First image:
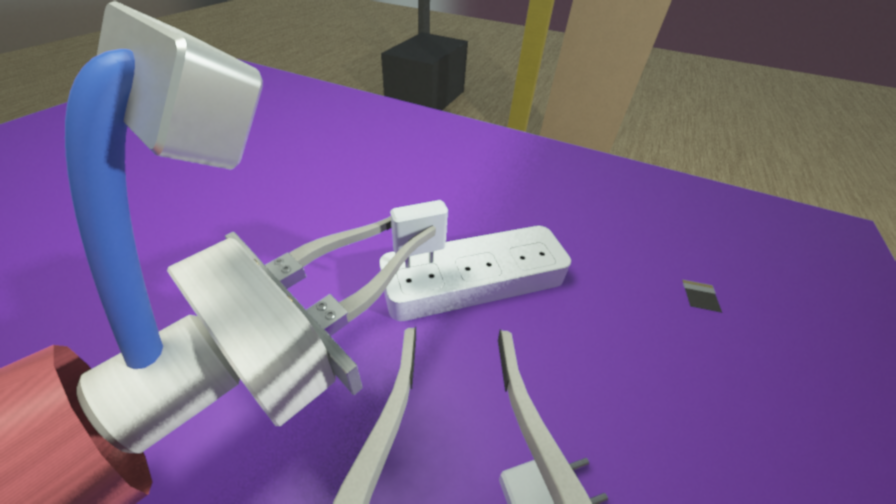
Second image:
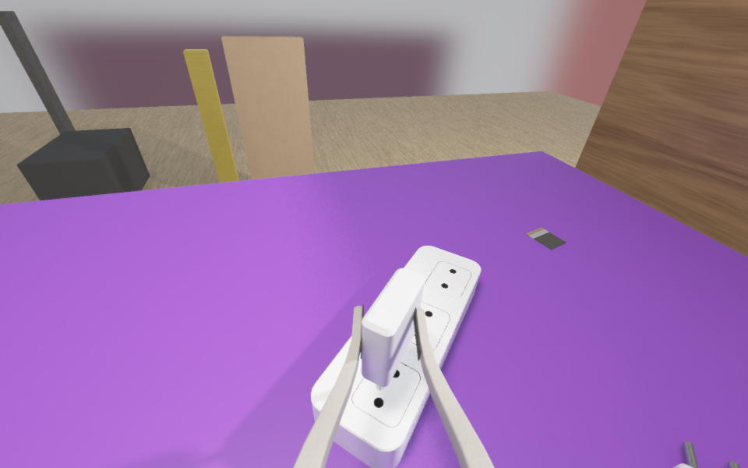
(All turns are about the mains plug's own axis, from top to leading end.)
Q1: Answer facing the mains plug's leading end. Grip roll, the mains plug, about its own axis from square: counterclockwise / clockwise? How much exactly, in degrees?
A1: 27.2° counterclockwise
